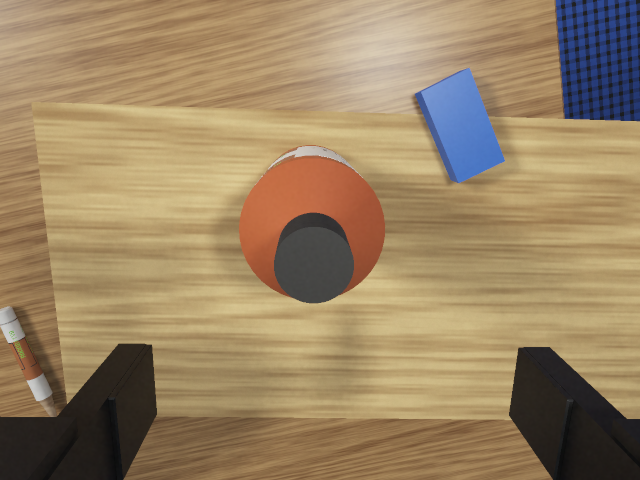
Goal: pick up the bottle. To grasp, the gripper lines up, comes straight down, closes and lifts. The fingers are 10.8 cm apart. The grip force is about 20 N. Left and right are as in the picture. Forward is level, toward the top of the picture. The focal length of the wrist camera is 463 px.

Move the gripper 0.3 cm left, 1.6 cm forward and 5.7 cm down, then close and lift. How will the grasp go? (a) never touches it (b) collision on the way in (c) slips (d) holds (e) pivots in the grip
d

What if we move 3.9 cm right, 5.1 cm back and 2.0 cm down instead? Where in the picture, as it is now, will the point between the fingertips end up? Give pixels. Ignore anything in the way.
[437, 472]

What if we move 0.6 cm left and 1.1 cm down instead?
[315, 362]

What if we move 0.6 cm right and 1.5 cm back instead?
[354, 424]
